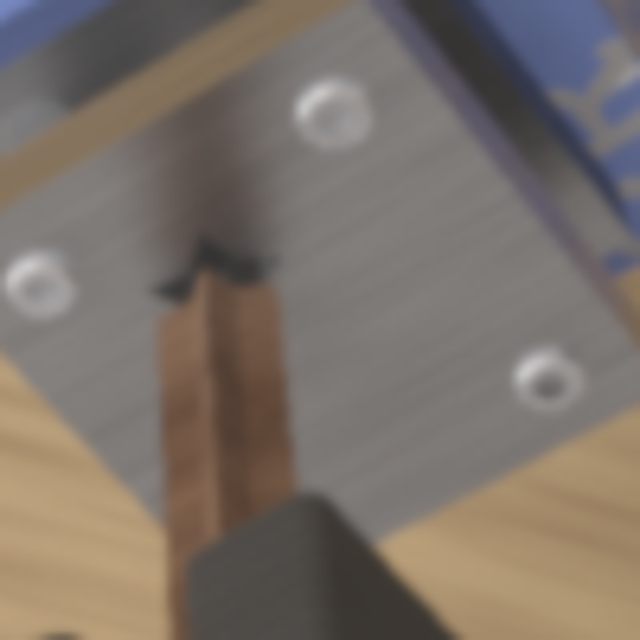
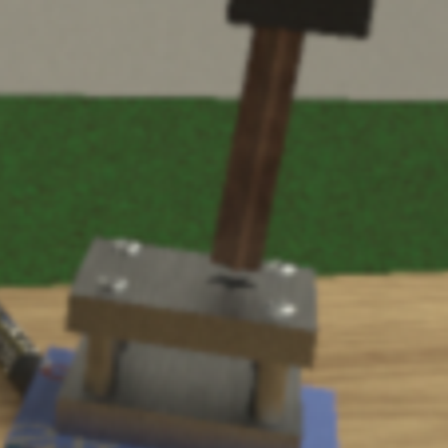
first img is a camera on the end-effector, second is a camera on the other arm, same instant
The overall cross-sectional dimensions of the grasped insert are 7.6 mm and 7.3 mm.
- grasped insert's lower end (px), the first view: [222, 314]
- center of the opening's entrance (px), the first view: [221, 290]
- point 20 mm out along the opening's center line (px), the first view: [238, 504]
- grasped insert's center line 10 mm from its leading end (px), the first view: [229, 411]
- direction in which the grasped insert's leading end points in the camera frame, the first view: [0.01, -0.55, 0.83]
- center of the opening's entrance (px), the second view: [231, 281]
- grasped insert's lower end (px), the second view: [234, 266]
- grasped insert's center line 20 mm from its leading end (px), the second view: [258, 138]
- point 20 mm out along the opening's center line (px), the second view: [249, 152]
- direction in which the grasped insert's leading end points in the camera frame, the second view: [-0.14, 0.96, 0.26]
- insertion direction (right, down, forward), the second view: [-0.09, 0.97, 0.22]
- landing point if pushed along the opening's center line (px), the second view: [232, 281]
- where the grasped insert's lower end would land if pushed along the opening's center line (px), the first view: [221, 290]
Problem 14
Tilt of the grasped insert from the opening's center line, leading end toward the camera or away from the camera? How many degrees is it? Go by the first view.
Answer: away, 3°
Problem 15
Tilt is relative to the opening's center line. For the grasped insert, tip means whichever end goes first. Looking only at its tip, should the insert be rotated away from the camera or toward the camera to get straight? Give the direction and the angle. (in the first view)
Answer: Toward the camera, 3°
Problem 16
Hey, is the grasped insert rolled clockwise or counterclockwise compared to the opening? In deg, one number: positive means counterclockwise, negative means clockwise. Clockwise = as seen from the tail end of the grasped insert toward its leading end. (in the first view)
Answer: 2
